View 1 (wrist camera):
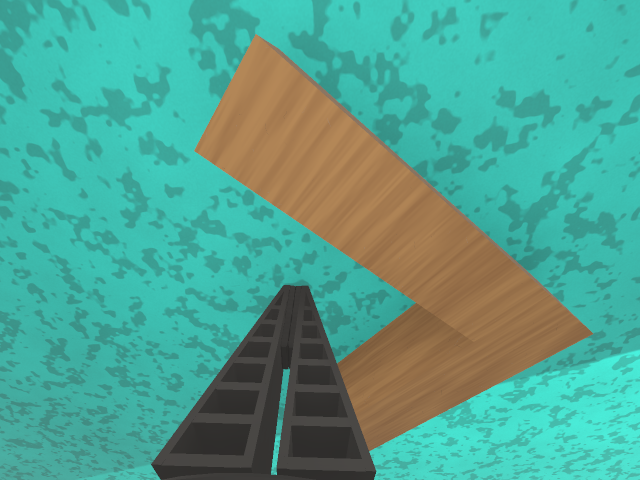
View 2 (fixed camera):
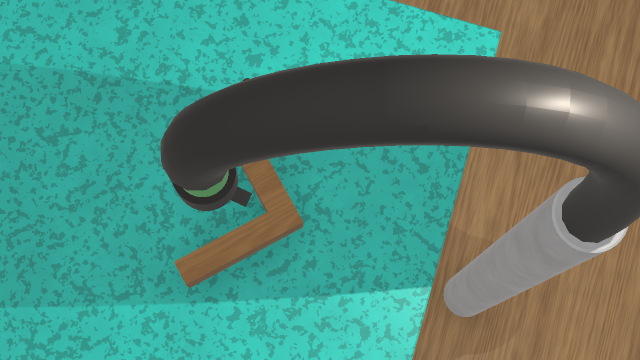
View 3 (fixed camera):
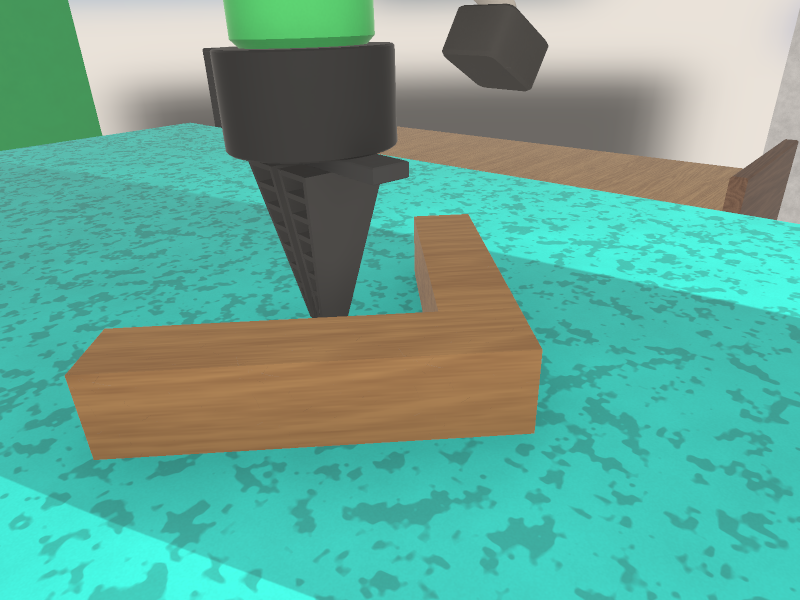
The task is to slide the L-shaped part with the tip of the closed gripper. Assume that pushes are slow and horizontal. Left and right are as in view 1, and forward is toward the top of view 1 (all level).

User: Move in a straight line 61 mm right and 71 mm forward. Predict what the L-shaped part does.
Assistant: It slides, and turns clockwise by about 25° (seen from above).
